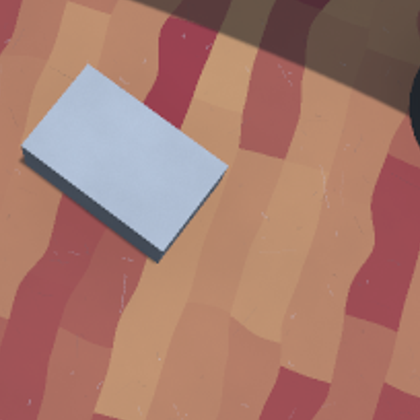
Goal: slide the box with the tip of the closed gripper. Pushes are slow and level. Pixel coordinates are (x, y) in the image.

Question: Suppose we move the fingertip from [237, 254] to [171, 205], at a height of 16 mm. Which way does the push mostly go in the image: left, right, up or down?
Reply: left

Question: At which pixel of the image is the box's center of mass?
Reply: [123, 165]

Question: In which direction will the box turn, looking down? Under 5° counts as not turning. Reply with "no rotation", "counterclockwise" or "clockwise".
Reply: no rotation
